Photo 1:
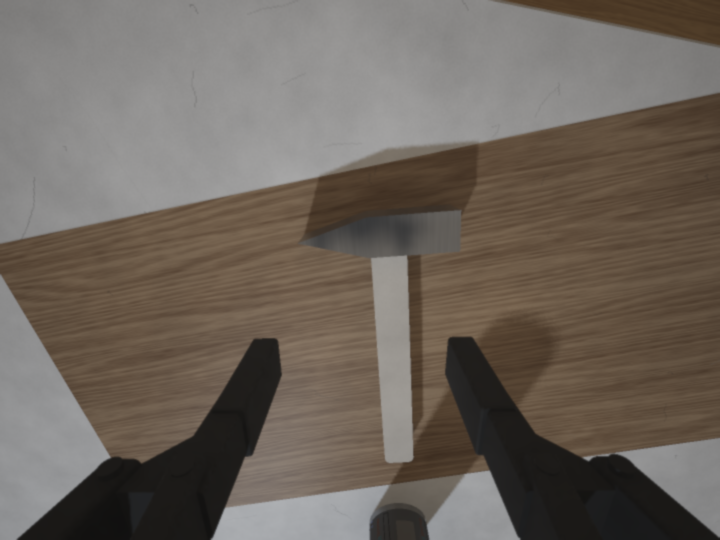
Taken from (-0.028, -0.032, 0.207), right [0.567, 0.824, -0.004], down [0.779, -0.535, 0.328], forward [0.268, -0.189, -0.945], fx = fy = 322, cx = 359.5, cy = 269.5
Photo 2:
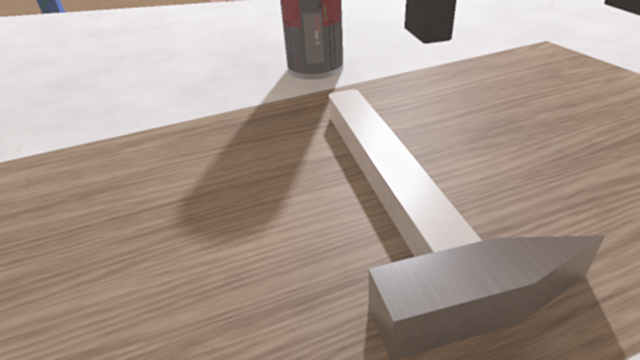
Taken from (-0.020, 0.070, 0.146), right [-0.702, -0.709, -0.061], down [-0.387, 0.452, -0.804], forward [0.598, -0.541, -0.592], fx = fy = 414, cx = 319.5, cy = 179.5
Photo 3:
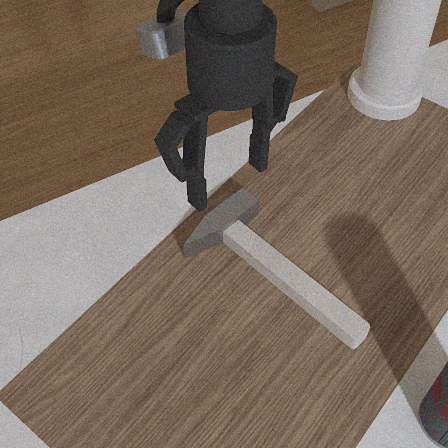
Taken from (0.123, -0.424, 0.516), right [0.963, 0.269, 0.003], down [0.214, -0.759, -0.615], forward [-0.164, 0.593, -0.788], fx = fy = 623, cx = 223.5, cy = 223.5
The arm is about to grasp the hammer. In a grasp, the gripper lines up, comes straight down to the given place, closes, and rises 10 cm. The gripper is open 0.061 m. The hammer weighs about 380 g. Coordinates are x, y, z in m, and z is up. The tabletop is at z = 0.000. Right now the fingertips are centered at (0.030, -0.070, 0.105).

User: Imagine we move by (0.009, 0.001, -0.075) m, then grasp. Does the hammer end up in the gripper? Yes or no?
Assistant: No
